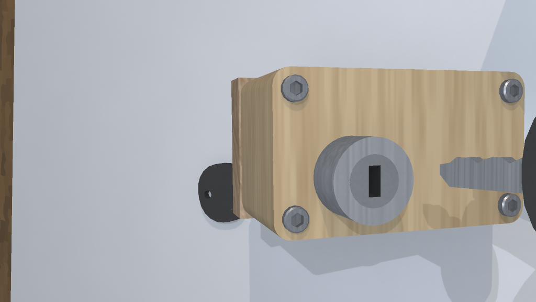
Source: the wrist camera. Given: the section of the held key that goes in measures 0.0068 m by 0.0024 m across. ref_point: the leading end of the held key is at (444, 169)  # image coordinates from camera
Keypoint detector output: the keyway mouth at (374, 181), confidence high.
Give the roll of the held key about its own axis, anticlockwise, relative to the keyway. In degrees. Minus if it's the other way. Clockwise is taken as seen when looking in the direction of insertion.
-3
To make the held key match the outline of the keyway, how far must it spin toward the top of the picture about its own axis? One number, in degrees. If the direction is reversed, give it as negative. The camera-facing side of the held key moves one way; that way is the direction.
-3
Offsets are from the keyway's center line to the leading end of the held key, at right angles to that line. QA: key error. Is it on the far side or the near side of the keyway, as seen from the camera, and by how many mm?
Far side, 6 mm
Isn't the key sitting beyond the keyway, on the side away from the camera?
Yes
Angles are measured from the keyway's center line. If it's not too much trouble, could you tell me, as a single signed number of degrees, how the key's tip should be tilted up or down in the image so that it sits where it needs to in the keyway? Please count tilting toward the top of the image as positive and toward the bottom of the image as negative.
+4°
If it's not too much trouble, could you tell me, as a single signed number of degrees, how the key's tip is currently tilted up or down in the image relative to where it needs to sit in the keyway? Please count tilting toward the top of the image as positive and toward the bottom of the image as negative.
-4°
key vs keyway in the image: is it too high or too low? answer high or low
high
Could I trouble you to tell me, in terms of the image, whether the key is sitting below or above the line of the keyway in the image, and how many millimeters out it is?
Above, 5 mm
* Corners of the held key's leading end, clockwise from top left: (439, 164), (449, 164), (449, 174), (439, 174)
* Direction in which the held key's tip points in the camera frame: [-0.32, 0.01, 0.95]
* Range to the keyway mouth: 11.6 cm
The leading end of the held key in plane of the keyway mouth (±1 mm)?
No
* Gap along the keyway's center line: 17 mm
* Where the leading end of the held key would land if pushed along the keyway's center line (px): (400, 163)
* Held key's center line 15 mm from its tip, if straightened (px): (498, 176)
